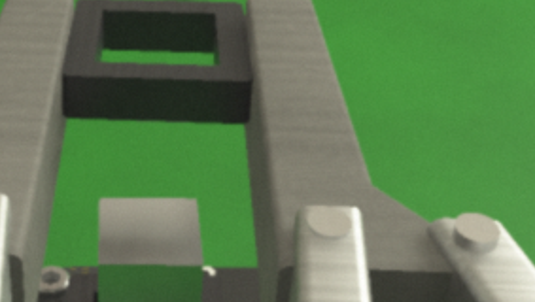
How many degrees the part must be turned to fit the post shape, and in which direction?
3° counterclockwise
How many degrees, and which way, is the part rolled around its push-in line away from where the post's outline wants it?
3° clockwise.
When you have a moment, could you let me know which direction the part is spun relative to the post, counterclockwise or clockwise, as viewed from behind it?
Clockwise
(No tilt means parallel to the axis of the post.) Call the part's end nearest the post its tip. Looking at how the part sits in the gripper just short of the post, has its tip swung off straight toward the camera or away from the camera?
Its tip has swung 3° toward the camera.
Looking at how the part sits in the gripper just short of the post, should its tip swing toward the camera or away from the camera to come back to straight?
Its tip should swing 3° away from the camera.
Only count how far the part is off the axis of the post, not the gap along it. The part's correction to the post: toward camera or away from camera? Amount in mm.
Toward camera, 10.2 mm.
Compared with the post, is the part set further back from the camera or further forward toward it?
Further back
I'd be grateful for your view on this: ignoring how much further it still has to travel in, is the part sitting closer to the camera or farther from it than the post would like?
farther
